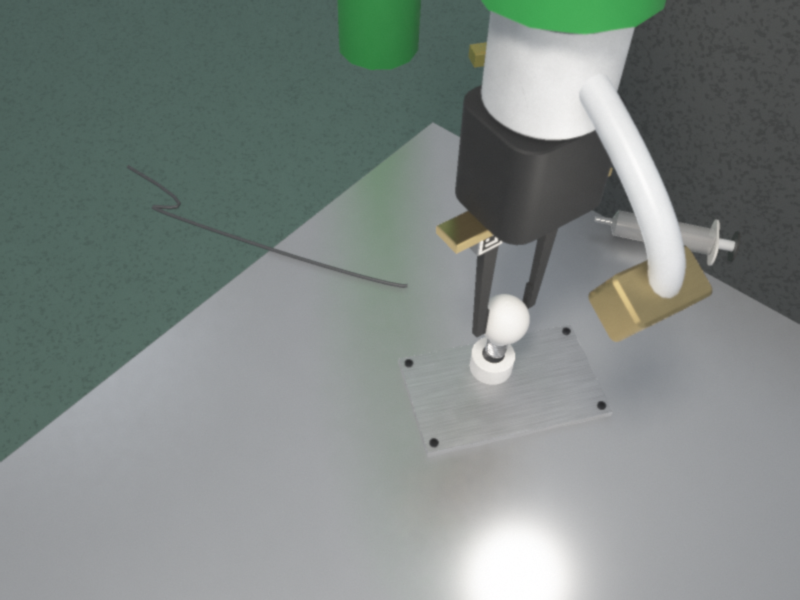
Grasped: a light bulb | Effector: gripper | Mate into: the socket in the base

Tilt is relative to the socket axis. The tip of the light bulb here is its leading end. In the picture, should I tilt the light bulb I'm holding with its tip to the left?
No
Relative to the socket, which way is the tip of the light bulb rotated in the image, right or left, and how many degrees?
Left, 2 degrees
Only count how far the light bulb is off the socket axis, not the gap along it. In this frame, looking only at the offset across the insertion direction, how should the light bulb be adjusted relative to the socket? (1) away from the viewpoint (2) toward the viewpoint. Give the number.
2
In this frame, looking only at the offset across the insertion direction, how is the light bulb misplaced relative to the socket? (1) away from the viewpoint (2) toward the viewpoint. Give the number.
1
